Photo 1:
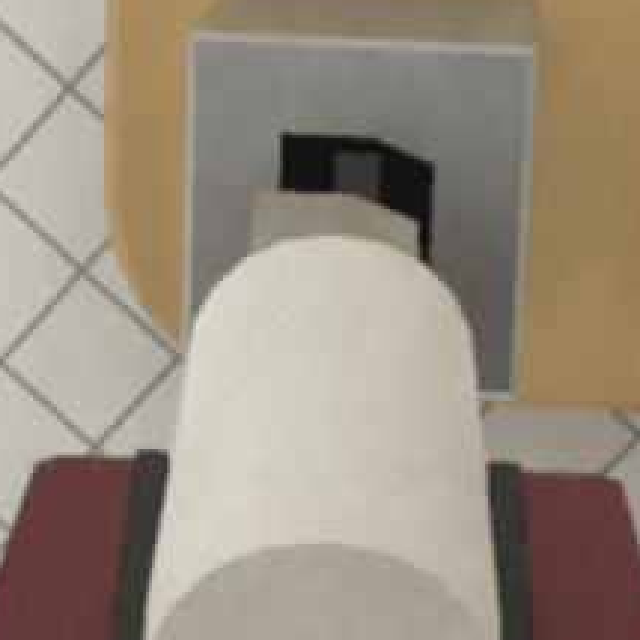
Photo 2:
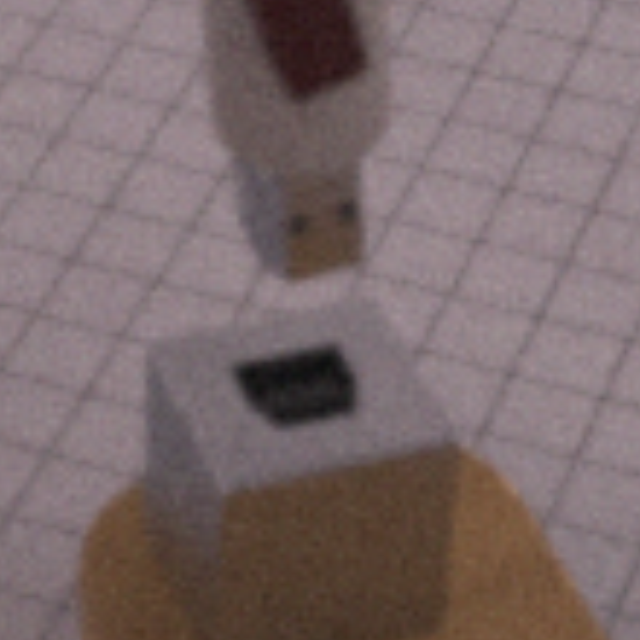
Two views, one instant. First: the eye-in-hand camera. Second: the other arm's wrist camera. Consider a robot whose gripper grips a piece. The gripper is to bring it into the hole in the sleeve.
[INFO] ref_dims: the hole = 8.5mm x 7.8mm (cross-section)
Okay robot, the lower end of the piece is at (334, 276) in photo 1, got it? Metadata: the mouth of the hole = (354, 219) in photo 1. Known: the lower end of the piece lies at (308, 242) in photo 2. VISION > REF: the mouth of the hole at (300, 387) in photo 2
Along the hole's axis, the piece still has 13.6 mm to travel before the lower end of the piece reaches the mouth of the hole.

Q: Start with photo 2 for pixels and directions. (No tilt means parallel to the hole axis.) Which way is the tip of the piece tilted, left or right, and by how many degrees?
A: Right, 4 degrees
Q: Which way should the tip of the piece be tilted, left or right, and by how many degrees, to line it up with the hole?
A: Left, 4 degrees
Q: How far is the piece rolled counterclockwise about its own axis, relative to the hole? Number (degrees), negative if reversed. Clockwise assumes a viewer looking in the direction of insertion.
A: 0
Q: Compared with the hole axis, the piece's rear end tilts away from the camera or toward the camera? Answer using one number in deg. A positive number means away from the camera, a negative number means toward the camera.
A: -6
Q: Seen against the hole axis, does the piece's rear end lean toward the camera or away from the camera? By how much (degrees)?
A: Toward, 6 degrees
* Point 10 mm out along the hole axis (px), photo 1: (339, 262)
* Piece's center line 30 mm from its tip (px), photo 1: (324, 554)
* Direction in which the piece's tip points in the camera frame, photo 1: [0.04, -0.39, 0.92]
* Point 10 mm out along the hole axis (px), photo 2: (305, 282)
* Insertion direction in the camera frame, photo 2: [0.02, 0.78, 0.62]
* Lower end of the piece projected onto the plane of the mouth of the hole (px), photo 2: (302, 387)
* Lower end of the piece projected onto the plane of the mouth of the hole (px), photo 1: (354, 216)
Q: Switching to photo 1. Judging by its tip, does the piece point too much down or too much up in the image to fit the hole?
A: up
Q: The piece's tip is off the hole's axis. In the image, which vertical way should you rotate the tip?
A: Down
